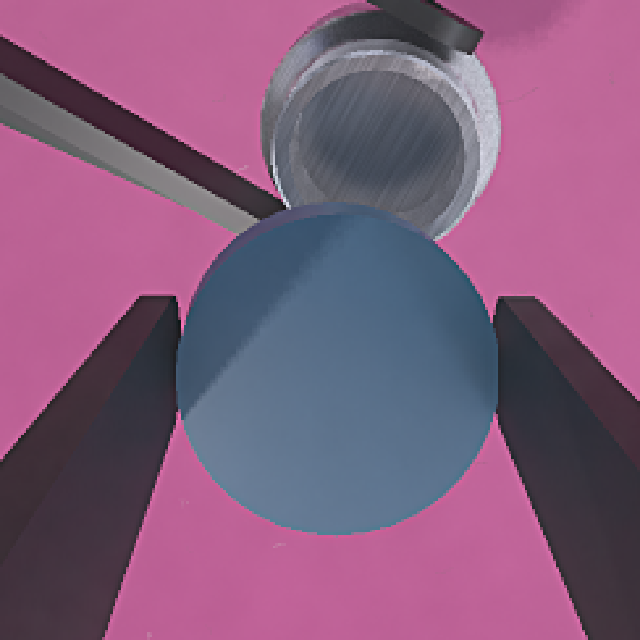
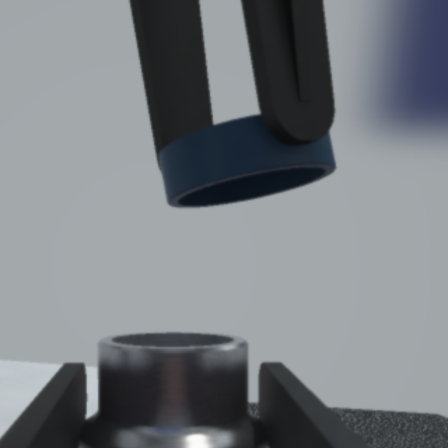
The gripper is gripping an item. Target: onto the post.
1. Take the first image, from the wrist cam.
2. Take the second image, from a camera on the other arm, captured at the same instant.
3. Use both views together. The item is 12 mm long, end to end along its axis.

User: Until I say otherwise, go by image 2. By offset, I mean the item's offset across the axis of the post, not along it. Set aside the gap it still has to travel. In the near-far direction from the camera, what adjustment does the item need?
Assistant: Move it nearer the camera.

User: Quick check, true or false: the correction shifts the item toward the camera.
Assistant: True

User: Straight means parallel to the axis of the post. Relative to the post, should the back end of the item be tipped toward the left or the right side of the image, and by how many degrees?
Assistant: Toward the right side, 10.4 degrees

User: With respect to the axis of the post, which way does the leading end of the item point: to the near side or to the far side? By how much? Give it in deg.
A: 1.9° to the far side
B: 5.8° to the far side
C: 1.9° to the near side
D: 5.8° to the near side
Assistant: C

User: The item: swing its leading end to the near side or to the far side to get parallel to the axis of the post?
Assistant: far side

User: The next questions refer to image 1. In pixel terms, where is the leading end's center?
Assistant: (332, 350)

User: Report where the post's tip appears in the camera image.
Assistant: (376, 156)

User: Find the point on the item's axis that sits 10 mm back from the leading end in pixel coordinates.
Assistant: (338, 372)

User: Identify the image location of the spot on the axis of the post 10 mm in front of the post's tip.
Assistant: (375, 171)

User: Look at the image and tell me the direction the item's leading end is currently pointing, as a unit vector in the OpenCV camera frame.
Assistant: [-0.04, -0.05, 1.00]

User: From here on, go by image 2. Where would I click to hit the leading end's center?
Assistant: (250, 188)

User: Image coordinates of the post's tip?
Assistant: (172, 339)

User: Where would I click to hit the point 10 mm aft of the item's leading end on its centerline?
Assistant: (242, 148)

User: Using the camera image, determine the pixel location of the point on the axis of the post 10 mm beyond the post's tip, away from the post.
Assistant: (172, 296)

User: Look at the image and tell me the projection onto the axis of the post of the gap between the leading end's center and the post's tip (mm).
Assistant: 35.7

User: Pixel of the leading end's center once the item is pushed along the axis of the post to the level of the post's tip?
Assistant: (251, 336)

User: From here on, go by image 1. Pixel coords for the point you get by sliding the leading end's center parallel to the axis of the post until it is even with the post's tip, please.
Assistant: (345, 266)
